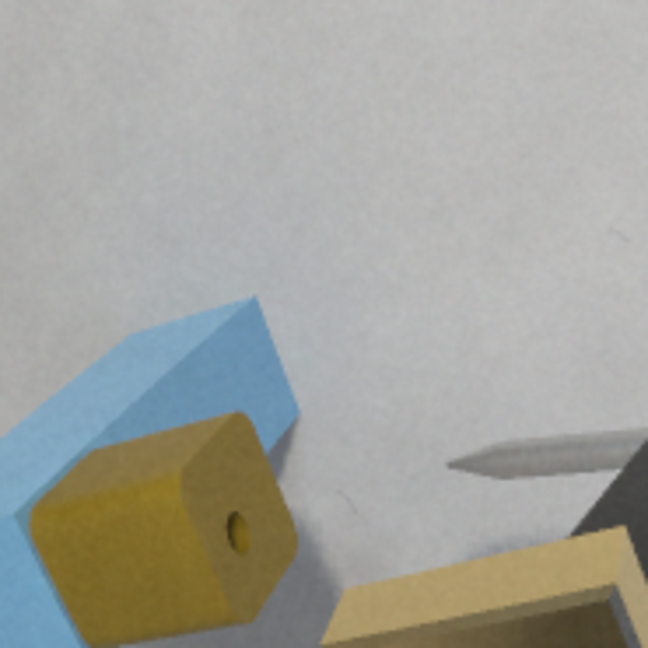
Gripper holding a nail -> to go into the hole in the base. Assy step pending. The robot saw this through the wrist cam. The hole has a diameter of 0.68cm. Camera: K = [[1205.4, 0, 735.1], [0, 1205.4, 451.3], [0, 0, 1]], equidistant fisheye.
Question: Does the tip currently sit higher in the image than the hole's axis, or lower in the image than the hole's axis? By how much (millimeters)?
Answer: Higher, 3 mm
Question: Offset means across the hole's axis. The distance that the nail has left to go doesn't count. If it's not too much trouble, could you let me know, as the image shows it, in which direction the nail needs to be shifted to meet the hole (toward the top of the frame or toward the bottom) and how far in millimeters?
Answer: Toward the bottom of the frame, 3 mm
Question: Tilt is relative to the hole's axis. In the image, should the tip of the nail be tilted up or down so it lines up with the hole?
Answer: down
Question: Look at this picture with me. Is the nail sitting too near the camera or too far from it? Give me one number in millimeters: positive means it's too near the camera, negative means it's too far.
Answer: -9 mm
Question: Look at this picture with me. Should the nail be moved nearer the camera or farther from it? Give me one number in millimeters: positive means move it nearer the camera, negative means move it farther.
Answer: +9 mm
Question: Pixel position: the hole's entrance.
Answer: (238, 533)
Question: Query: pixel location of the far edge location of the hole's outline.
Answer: (248, 530)
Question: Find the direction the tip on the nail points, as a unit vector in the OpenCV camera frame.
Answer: [-0.99, 0.09, 0.07]
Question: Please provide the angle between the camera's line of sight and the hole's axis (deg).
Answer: 59°
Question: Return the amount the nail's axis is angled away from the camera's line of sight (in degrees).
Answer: 72°
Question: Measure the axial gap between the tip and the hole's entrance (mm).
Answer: 33 mm
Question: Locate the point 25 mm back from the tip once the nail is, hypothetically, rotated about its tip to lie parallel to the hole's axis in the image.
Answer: (602, 431)
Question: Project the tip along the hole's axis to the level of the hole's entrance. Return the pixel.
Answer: (261, 506)
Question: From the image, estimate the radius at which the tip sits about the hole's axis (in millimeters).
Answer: 10 mm
